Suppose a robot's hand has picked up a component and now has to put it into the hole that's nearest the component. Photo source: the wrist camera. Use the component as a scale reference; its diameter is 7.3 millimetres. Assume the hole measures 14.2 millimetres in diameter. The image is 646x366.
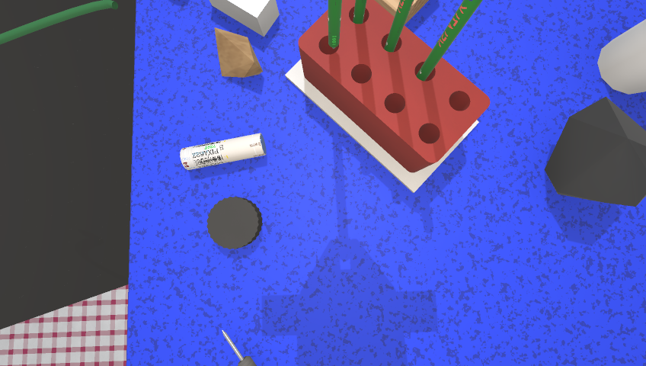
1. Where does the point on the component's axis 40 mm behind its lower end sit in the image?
(334, 13)

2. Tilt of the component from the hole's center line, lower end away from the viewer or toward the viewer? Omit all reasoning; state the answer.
away

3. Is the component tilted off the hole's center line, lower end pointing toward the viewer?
no

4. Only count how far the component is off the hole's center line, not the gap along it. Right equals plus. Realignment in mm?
-3.3 mm

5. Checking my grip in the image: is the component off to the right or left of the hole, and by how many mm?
Right, 3.3 mm

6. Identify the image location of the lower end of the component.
(333, 48)

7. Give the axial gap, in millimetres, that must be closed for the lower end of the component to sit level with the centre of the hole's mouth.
0.2 mm

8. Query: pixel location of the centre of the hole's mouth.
(328, 45)

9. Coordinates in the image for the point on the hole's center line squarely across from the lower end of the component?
(328, 44)

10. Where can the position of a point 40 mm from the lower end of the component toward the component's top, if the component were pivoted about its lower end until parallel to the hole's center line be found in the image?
(334, 7)

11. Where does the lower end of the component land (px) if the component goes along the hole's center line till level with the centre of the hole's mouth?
(333, 48)

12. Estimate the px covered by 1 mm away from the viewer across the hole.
1.4

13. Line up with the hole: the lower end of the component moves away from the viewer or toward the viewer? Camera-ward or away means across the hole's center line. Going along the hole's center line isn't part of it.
away

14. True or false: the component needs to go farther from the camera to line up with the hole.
True

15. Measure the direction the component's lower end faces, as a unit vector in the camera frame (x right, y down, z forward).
[0.02, 0.02, 1.00]
